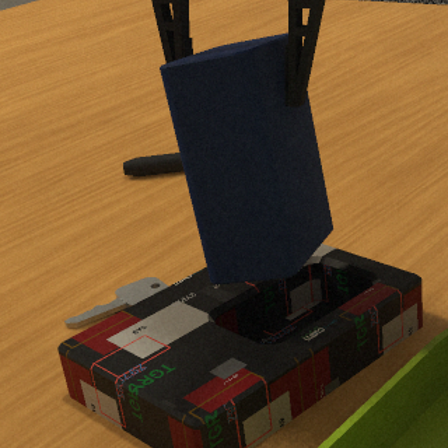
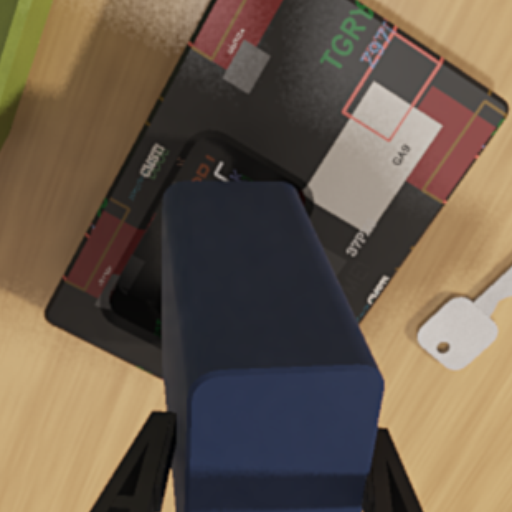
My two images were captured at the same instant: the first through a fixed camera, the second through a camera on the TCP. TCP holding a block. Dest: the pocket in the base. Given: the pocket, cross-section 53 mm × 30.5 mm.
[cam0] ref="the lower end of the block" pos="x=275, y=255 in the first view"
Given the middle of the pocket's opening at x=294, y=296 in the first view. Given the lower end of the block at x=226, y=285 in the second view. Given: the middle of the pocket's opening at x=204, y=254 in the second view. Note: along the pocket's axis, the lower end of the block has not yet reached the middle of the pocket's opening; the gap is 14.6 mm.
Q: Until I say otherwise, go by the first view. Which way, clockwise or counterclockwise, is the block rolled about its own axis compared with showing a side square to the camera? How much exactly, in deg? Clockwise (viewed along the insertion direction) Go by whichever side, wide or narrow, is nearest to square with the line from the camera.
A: 22° clockwise
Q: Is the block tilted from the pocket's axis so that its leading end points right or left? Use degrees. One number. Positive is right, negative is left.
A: 5
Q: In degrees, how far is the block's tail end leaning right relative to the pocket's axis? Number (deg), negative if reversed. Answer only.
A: -5
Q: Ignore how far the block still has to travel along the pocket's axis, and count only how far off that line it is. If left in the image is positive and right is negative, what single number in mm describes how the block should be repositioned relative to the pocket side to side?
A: -5.0 mm
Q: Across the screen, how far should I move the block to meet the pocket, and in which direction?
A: 5.0 mm to the right
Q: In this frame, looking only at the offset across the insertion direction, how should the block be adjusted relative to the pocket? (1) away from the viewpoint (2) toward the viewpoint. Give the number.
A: 2
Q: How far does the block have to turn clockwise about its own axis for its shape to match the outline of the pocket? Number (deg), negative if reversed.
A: 28
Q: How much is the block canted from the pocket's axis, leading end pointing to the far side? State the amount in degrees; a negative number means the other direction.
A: -10
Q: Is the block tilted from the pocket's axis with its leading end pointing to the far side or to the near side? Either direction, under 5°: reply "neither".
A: Near side
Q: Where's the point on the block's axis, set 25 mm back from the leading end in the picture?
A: x=260, y=183
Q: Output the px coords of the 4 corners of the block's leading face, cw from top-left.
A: x=208, y=285, x=260, y=236, x=334, y=228, x=293, y=278
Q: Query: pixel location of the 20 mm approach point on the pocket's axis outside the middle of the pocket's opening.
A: x=289, y=243
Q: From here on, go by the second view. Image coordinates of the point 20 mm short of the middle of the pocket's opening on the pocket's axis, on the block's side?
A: x=200, y=285
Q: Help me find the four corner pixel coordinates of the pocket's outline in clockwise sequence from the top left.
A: x=202, y=130, x=314, y=196, x=205, y=364, x=100, y=310
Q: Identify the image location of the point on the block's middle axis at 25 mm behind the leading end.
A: x=241, y=346
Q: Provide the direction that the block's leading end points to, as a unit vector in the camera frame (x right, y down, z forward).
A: [-0.17, -0.54, 0.83]
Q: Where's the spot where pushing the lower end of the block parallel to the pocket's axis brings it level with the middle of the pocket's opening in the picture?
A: x=228, y=262
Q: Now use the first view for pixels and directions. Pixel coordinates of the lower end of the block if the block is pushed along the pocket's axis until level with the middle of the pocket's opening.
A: x=279, y=293
